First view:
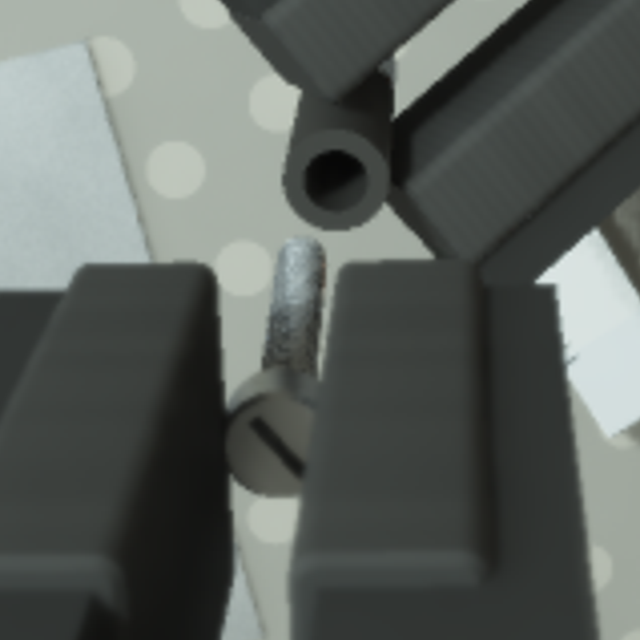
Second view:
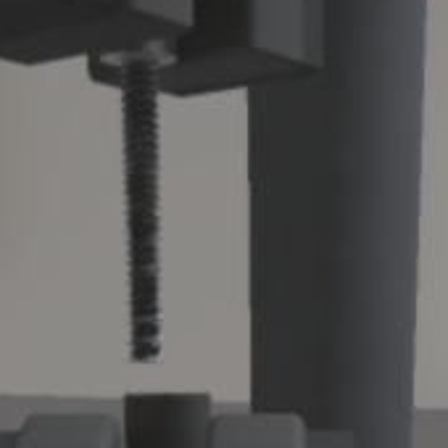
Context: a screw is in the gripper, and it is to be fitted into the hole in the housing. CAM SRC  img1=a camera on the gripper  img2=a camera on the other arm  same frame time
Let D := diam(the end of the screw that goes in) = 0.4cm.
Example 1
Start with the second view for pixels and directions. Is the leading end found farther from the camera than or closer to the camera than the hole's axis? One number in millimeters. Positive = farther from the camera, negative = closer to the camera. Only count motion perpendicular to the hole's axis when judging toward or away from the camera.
5.7
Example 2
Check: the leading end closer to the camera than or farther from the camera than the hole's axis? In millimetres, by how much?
Farther, 5.7 mm
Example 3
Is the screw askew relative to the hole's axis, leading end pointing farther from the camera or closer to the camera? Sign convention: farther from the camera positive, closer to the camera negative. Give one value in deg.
1
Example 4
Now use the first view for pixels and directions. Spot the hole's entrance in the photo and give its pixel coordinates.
(335, 181)
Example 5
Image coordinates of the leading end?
(302, 258)
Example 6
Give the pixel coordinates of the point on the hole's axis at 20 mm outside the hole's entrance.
(323, 272)
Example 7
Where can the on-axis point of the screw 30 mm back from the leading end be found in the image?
(282, 422)
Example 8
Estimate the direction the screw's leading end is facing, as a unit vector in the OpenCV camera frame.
[-0.03, -0.38, 0.92]
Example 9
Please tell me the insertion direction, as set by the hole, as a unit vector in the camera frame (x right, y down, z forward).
[-0.02, -0.38, 0.92]
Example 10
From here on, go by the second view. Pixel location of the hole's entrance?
(167, 393)
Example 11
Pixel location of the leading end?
(146, 363)
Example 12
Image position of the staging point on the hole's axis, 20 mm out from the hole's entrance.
(165, 185)
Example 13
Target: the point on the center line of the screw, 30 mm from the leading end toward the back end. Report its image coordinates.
(138, 58)
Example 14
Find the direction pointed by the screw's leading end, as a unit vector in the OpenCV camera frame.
[0.01, 0.99, 0.13]
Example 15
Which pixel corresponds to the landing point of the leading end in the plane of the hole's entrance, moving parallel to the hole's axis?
(146, 391)
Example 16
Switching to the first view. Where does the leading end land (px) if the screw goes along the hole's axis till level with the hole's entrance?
(304, 245)
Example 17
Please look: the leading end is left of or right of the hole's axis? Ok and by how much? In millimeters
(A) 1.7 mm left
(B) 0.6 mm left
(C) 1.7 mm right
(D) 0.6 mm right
A
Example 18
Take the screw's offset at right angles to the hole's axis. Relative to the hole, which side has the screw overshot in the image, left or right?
Left
